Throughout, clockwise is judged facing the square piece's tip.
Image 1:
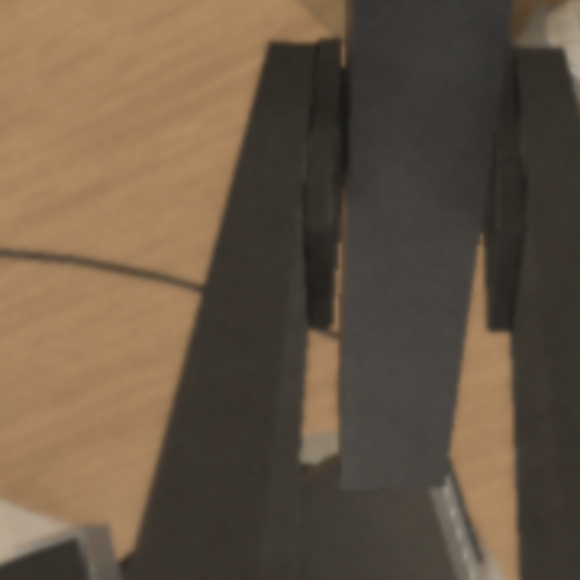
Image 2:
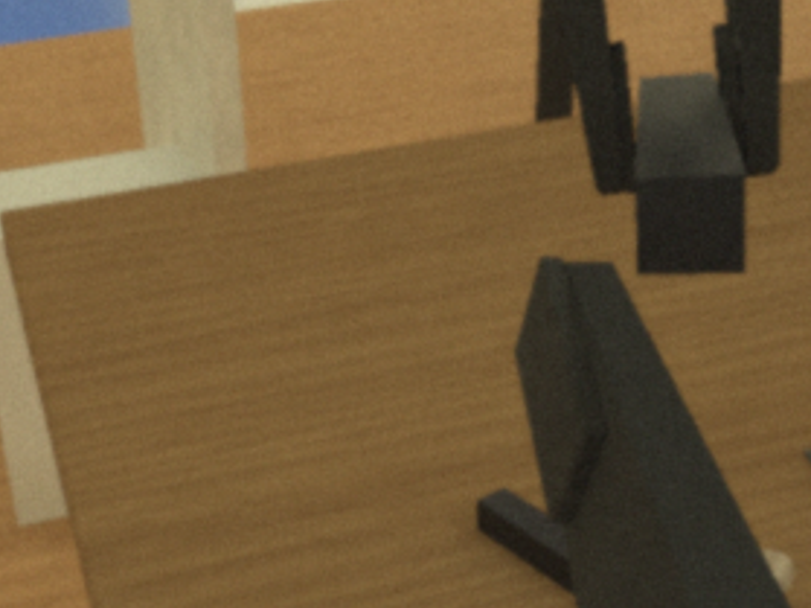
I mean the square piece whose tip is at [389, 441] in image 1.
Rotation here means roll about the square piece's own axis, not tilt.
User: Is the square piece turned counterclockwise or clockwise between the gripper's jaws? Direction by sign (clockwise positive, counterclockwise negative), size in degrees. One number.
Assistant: 5
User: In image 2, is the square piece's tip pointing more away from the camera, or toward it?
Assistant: Toward
